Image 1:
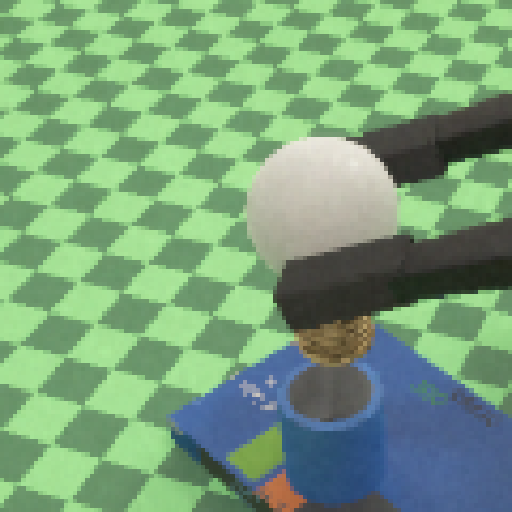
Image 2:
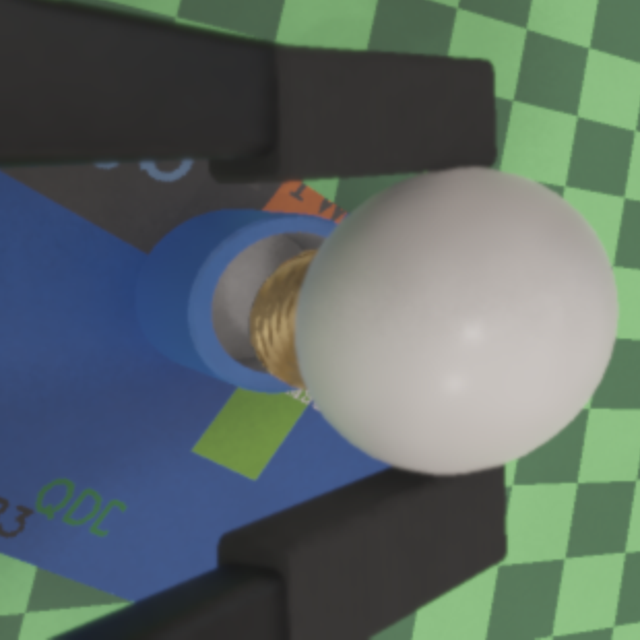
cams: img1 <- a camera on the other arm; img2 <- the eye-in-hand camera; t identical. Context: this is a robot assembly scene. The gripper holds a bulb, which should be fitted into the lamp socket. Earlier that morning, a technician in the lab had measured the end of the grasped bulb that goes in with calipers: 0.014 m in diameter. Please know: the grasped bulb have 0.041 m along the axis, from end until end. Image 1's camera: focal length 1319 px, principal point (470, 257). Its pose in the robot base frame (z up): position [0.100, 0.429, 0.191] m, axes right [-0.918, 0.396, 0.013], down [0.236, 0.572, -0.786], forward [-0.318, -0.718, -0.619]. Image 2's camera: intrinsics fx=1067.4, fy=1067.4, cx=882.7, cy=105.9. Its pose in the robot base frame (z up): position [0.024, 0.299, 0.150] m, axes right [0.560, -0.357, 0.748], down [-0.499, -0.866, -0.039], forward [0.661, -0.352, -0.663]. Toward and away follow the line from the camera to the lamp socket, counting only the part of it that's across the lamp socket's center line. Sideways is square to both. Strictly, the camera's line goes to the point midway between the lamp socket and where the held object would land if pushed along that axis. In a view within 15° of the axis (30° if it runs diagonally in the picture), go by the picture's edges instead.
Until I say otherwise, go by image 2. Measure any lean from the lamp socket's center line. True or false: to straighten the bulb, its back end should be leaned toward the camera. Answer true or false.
false
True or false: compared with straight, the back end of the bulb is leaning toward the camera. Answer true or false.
true
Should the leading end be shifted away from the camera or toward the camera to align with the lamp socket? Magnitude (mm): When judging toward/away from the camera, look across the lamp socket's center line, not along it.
1 mm away
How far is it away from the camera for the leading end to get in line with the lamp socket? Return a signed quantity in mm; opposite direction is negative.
1
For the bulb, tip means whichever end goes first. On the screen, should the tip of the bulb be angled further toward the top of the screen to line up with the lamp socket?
Yes
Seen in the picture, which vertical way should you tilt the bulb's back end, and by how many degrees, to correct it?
Down, 5°
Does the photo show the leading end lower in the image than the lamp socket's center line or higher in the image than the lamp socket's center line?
Lower
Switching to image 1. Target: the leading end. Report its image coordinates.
(335, 338)
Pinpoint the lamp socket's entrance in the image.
(330, 391)
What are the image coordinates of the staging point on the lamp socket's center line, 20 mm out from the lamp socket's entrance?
(324, 306)
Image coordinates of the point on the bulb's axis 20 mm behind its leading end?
(327, 255)
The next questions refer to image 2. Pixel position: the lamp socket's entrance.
(291, 302)
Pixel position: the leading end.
(322, 318)
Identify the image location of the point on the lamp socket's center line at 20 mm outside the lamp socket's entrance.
(370, 319)
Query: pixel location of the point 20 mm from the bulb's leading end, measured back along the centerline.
(413, 317)
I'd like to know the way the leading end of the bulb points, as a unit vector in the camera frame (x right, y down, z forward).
[-0.74, 0.14, 0.66]
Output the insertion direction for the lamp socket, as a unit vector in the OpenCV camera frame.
[-0.75, 0.04, 0.66]
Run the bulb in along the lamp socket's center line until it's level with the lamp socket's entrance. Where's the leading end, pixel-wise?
(275, 307)
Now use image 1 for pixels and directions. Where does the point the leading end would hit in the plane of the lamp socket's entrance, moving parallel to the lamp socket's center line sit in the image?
(339, 390)
